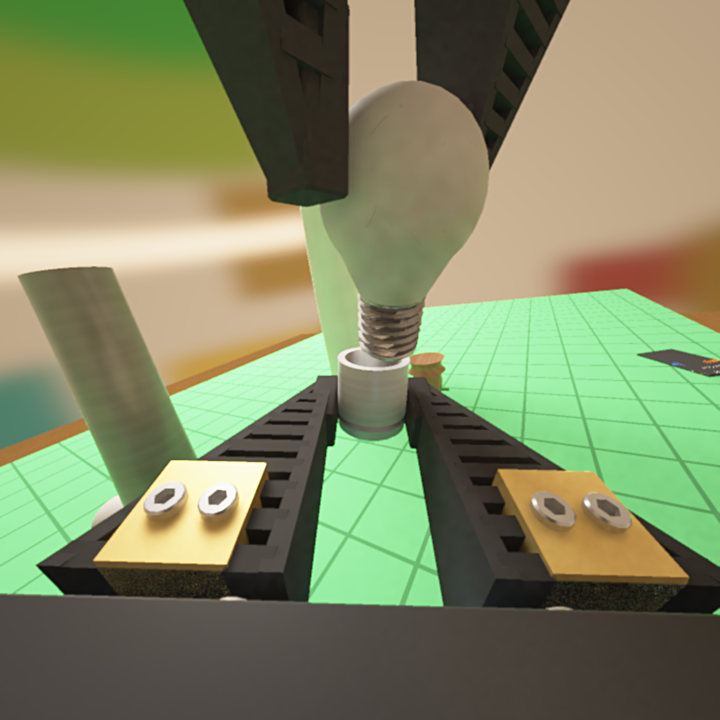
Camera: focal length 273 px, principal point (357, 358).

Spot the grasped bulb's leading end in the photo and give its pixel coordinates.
(388, 343)
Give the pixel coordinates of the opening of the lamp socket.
(373, 357)
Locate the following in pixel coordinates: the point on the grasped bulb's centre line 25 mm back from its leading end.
(394, 255)
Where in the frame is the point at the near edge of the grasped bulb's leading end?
(387, 361)
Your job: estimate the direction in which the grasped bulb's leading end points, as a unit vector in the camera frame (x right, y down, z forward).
[0.01, 0.75, 0.66]
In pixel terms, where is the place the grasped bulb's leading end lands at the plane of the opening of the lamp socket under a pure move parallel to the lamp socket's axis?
(386, 363)
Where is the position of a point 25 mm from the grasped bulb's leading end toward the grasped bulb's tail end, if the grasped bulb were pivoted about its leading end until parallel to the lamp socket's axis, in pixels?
(393, 248)
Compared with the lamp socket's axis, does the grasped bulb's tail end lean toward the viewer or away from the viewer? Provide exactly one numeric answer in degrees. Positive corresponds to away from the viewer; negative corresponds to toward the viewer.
-22
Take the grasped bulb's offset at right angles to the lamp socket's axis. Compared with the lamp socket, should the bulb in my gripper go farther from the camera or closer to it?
It should go farther from the camera.
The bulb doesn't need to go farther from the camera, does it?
Yes, it does.
